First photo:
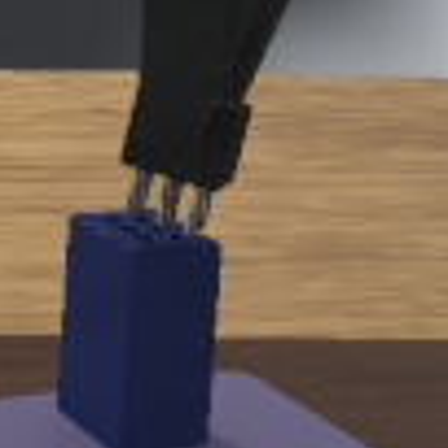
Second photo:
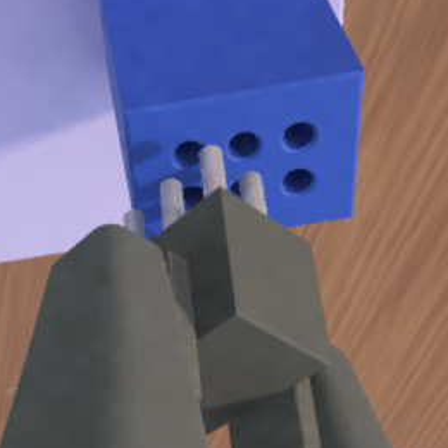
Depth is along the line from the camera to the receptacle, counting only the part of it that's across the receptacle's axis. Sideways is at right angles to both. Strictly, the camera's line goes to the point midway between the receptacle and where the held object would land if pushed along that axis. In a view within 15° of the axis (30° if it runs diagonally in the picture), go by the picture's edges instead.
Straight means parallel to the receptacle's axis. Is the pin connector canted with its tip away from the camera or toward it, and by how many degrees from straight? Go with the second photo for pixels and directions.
Tip toward the camera, 8°

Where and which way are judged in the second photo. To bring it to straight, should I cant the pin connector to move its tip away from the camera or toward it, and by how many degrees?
Tip away from the camera, 8°

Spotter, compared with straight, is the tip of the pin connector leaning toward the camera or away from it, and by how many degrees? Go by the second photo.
Toward the camera, 8°

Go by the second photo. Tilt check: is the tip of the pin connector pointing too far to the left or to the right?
right

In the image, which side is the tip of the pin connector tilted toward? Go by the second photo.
Right

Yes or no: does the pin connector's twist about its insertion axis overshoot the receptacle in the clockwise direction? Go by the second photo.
No

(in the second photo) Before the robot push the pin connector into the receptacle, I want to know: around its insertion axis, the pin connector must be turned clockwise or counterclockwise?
Clockwise

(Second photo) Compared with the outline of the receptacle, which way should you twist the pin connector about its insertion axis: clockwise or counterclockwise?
Twist it clockwise.

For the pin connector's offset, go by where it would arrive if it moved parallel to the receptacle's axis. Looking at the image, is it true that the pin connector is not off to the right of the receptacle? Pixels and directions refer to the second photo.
Yes

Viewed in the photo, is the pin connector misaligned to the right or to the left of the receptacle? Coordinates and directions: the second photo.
Left

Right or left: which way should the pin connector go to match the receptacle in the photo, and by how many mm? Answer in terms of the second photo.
Right, 5.5 mm
